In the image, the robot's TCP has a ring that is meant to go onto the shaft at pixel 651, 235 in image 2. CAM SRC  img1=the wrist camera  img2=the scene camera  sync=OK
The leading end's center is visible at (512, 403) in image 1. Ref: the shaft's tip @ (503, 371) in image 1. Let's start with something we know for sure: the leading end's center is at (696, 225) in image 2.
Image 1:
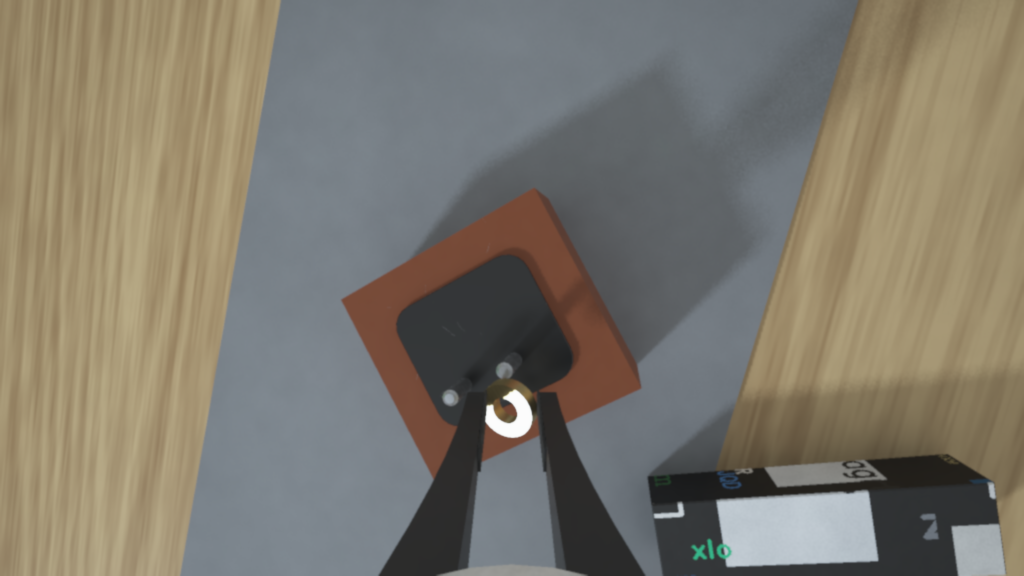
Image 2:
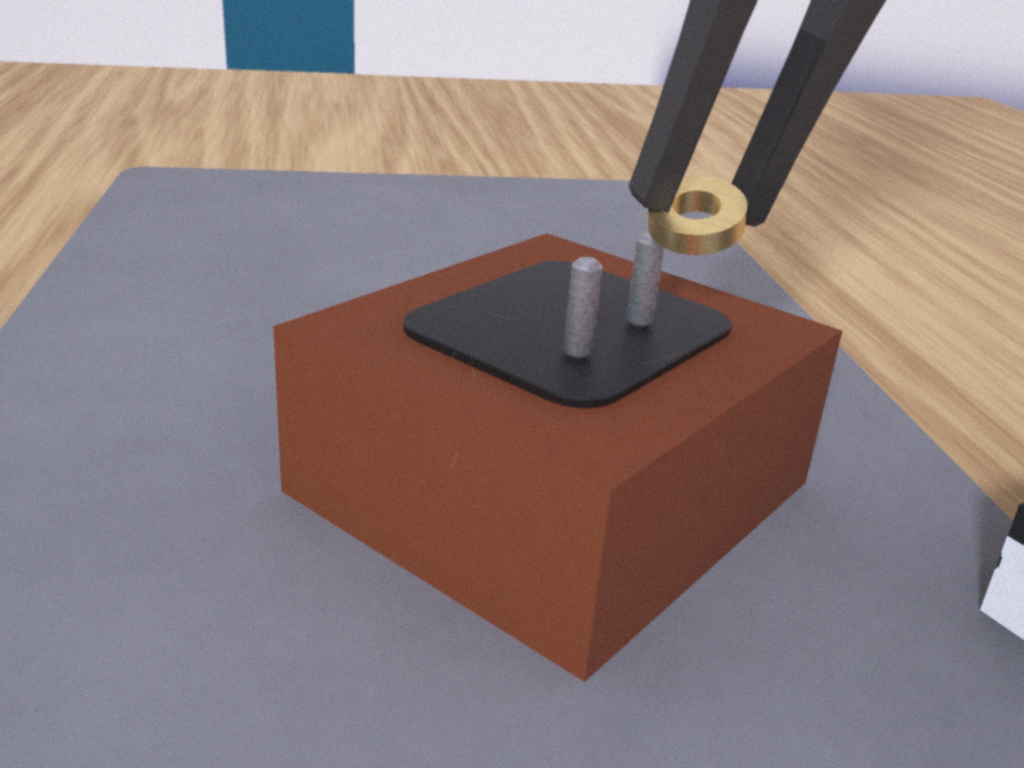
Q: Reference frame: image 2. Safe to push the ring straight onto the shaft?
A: Not yet. Swing the ring's tail end 5.7° right and 19.8° away from the camera, pivoting on its leading end. Move the ring 0.9 cm left and 0.6 cm away from the camera. Then push it straight on.
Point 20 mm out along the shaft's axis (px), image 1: (491, 385)
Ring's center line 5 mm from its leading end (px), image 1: (505, 410)
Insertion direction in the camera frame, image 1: [0.20, -0.07, 0.98]
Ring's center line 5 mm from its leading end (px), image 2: (696, 206)
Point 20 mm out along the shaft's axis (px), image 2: (664, 146)
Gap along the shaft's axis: 0.5 cm
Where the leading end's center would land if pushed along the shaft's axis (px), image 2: (692, 249)
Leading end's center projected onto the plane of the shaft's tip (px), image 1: (514, 399)

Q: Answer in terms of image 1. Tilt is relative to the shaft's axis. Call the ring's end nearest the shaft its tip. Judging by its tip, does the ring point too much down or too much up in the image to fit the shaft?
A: up

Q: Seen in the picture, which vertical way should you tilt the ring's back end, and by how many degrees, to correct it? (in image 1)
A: Up, 13.3°

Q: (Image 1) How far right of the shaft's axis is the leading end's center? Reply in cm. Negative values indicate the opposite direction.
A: 0.4

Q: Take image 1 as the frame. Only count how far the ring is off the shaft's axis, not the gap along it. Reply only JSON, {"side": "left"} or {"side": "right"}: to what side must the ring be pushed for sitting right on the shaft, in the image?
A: {"side": "left"}
